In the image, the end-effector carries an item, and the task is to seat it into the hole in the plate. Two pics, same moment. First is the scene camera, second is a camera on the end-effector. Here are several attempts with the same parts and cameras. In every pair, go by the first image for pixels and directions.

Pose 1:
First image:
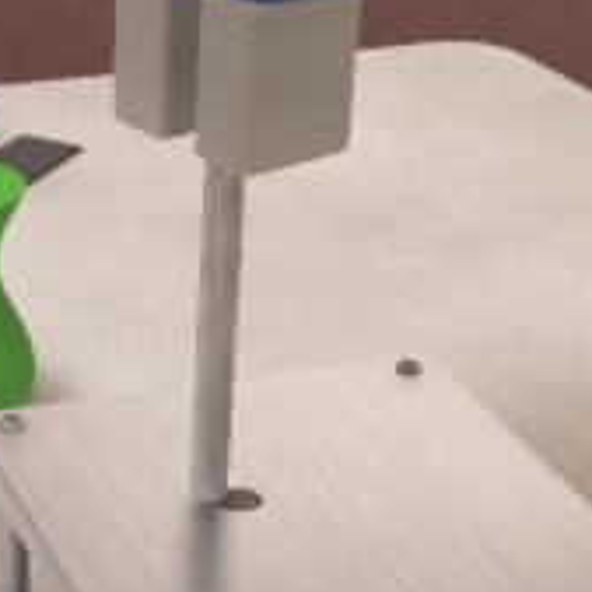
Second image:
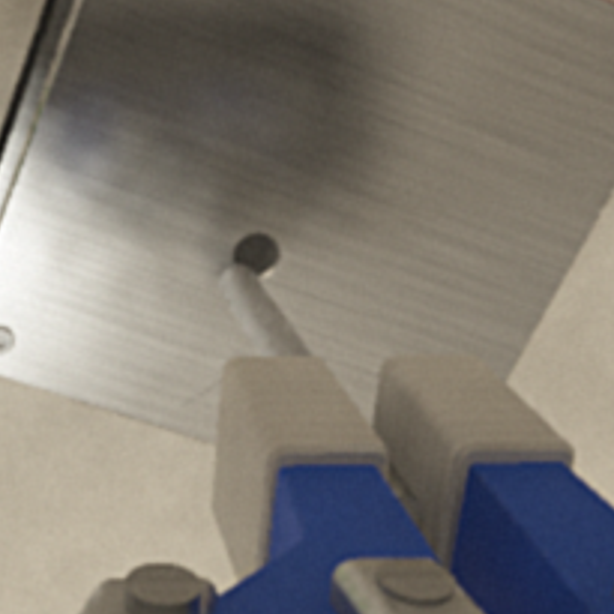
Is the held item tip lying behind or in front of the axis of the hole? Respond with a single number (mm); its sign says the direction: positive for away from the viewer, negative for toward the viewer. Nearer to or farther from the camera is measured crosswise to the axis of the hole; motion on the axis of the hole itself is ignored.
-0.6
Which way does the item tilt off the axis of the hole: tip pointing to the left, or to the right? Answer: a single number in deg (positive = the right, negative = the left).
0
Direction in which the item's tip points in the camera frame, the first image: [-0.07, 0.86, 0.51]

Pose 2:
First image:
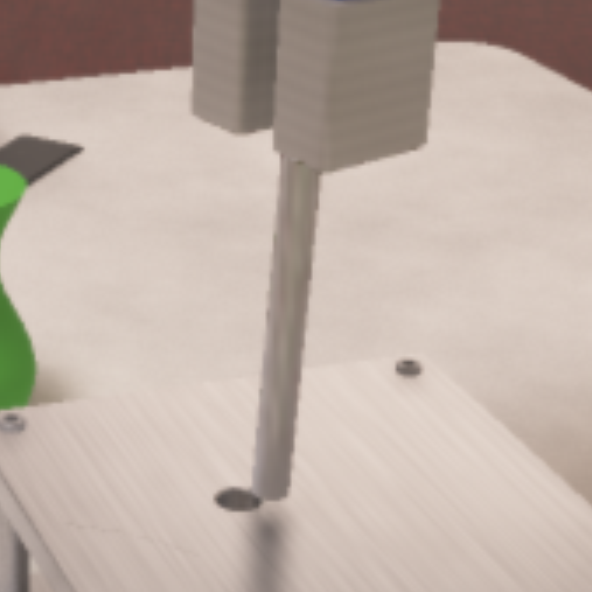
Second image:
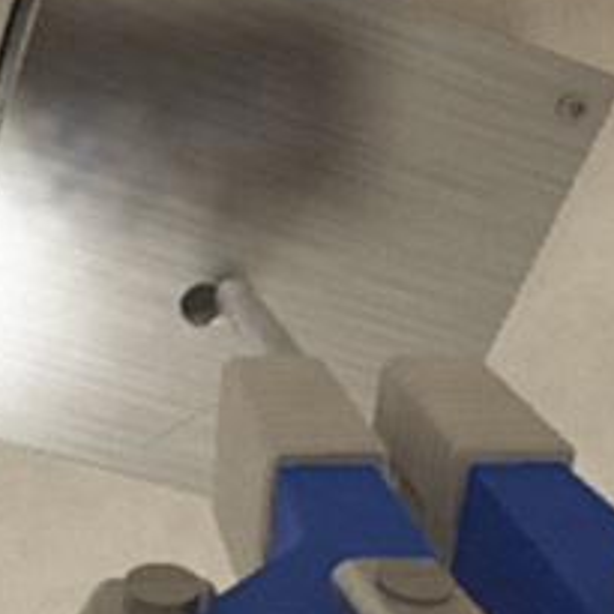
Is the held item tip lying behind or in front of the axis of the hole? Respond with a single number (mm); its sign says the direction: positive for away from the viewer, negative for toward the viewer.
-1.4
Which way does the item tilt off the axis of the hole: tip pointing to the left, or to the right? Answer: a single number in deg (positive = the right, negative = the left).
-1
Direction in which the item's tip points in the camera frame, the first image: [-0.09, 0.86, 0.49]

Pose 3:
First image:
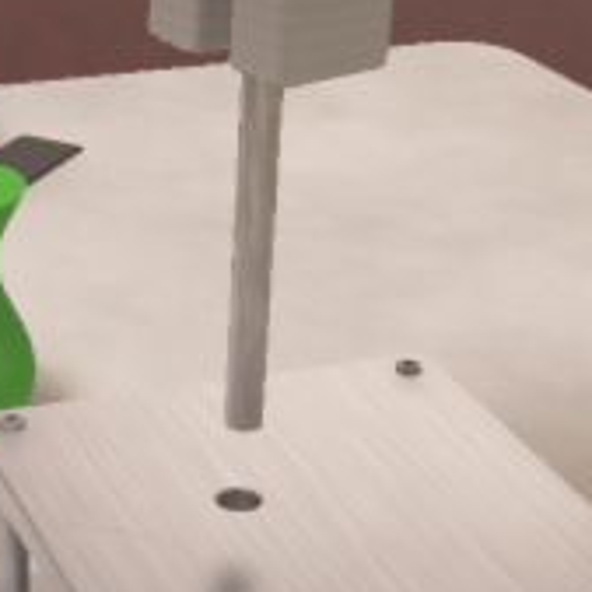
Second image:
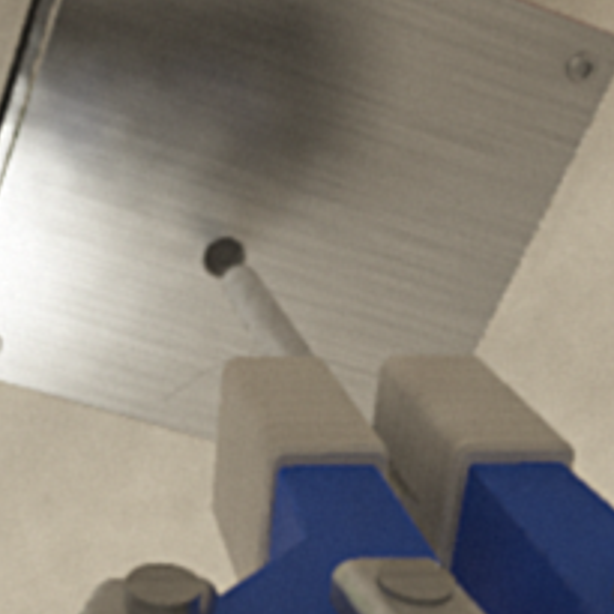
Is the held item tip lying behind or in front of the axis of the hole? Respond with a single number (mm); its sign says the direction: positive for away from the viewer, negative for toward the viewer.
0.0
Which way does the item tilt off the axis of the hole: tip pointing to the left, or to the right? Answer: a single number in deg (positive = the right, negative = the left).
0
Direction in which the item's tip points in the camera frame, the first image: [-0.06, 0.86, 0.50]

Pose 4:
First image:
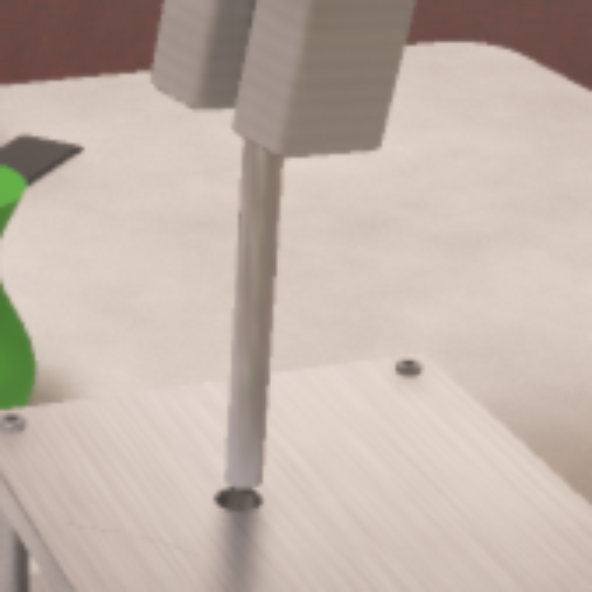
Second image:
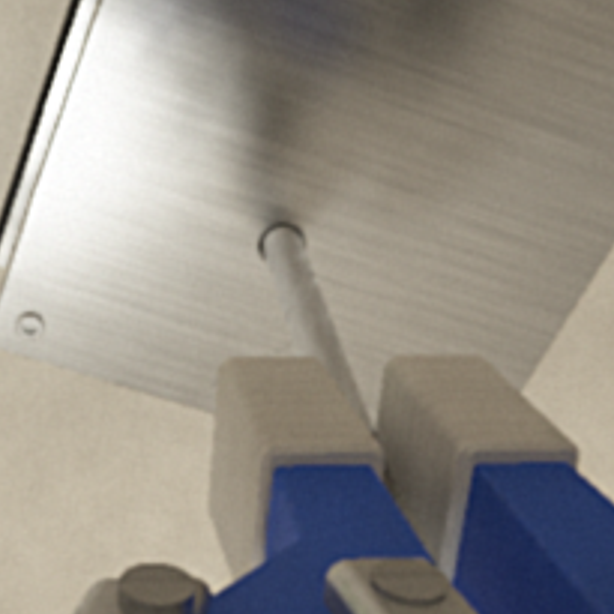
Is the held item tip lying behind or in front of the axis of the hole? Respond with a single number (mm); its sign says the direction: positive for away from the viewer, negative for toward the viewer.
+1.1
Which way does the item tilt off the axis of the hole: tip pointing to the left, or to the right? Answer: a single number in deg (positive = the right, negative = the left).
0
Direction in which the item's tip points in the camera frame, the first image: [-0.07, 0.87, 0.49]

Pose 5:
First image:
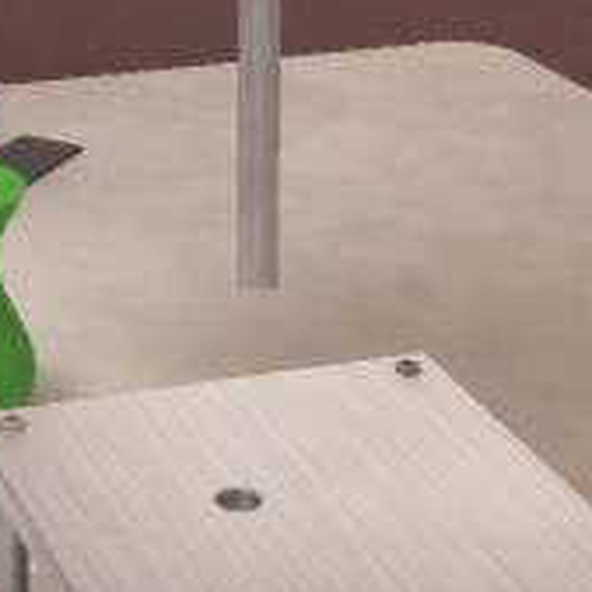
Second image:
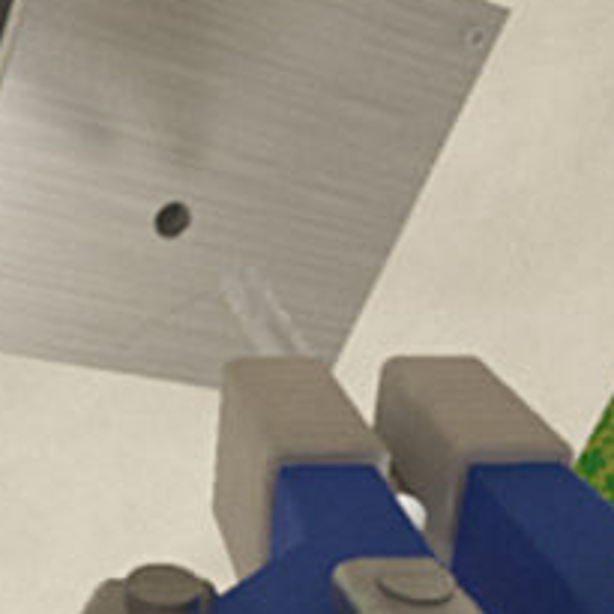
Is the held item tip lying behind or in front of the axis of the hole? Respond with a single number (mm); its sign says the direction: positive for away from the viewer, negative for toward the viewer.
+3.6
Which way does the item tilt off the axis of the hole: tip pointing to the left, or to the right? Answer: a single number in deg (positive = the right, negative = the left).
+3
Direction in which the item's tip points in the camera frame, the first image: [-0.01, 0.97, 0.26]
